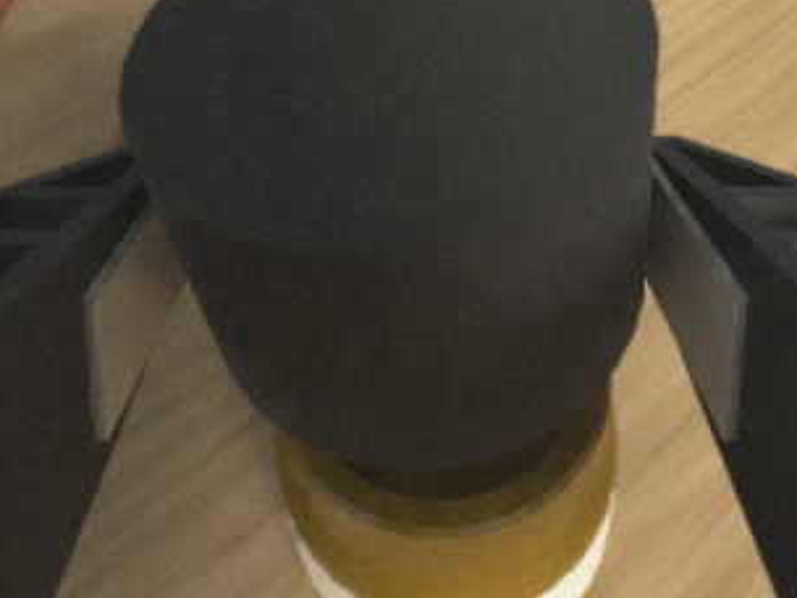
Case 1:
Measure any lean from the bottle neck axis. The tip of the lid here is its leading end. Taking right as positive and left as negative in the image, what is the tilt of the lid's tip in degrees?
3°

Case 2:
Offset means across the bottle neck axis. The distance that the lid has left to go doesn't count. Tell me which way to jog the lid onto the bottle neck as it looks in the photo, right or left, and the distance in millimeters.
Right, 0.8 millimeters

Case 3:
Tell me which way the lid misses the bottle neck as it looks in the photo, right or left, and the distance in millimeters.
Left, 0.8 millimeters
